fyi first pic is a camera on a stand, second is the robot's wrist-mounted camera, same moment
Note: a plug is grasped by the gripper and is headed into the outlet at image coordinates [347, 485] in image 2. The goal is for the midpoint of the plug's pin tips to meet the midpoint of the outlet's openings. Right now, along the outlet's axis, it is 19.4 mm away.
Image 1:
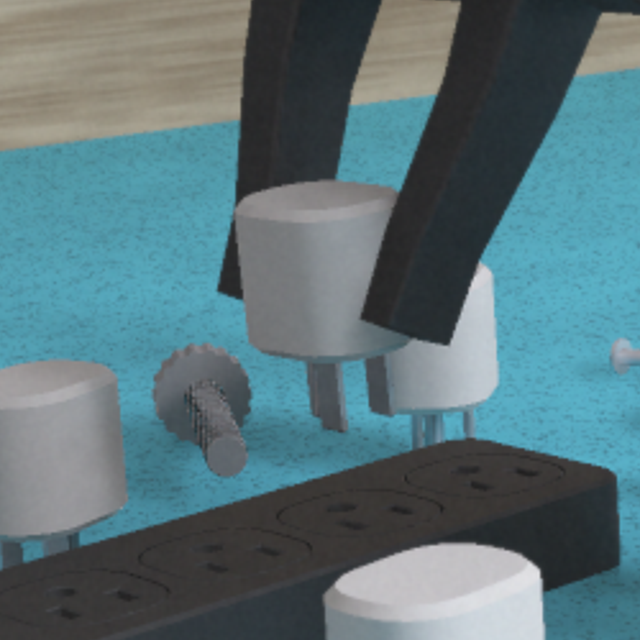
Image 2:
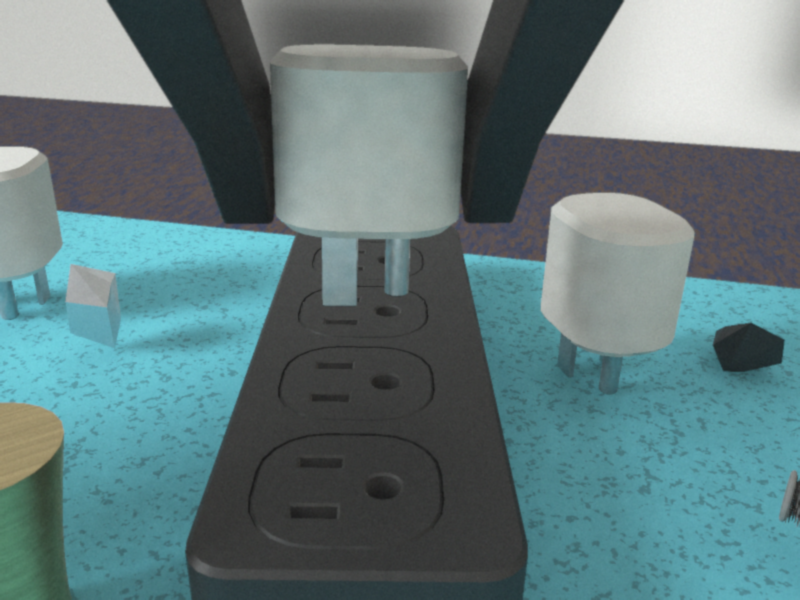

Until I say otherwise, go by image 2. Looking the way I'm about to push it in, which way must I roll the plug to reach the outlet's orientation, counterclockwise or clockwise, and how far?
Clockwise, 2°.
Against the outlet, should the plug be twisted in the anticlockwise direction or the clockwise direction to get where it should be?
clockwise
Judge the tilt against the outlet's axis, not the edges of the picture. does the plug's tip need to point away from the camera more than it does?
yes
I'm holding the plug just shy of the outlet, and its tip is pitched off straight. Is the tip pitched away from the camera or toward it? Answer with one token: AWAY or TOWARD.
TOWARD
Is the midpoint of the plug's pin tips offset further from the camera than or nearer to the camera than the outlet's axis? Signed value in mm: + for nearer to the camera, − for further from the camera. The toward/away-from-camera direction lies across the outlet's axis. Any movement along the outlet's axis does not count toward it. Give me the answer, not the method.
-34.7
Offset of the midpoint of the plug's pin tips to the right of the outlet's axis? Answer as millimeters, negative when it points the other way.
3.6
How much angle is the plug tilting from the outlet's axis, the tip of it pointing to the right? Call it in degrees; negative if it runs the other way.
-1
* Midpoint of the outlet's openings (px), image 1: (484, 474)
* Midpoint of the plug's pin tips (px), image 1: (342, 419)
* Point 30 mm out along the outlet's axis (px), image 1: (475, 334)
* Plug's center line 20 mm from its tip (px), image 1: (332, 321)
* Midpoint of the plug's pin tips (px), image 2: (366, 293)
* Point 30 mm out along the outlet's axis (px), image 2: (345, 324)
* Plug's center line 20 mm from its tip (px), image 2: (367, 194)
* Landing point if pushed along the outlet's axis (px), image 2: (366, 377)
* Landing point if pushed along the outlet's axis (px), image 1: (348, 512)
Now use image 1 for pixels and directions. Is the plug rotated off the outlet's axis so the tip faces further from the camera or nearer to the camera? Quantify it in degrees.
1° further
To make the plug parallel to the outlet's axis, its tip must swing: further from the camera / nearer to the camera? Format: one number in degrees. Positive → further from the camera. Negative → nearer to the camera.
-1
